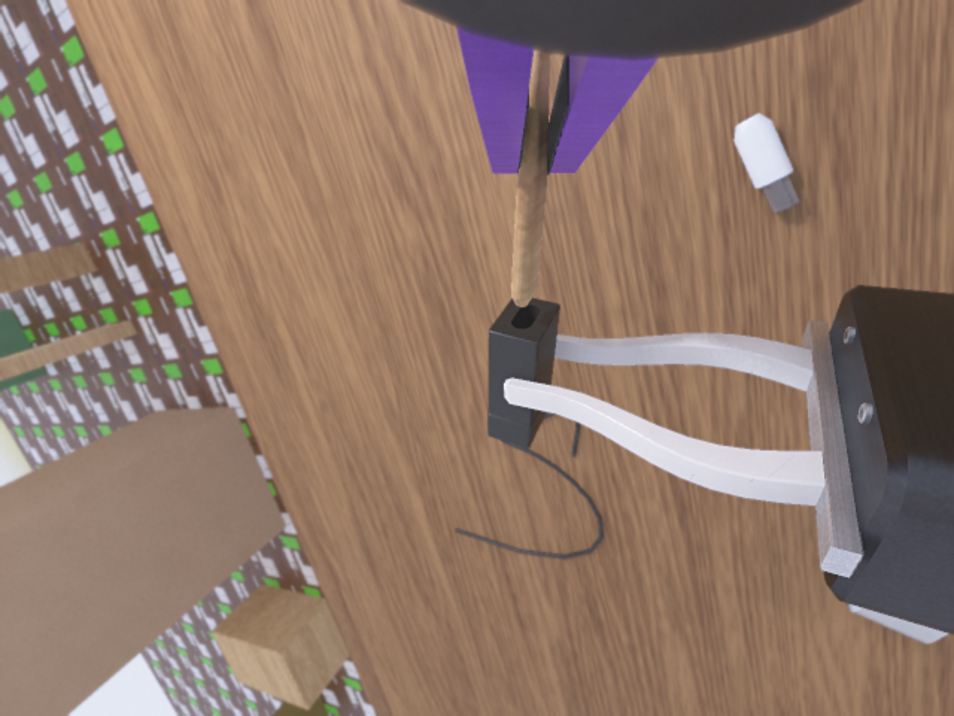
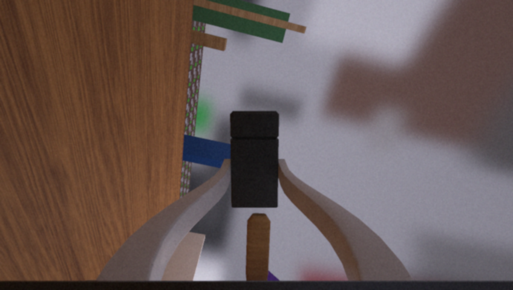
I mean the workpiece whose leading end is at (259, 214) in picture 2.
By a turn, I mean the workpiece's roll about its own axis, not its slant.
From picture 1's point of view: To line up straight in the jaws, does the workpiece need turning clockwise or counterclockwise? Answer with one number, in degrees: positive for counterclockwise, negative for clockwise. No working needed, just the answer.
22.3
